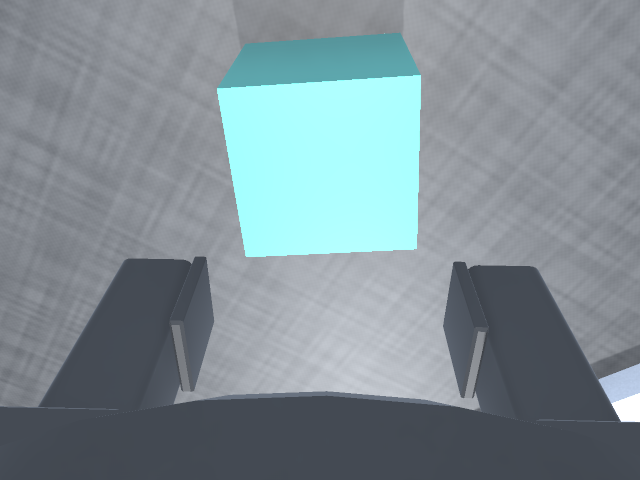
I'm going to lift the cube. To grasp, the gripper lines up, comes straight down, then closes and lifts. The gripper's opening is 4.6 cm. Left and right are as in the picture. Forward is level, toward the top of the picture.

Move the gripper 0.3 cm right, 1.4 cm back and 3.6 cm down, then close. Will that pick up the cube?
No.

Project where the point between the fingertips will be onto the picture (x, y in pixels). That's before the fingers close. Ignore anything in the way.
(339, 251)

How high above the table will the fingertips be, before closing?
1.7 cm
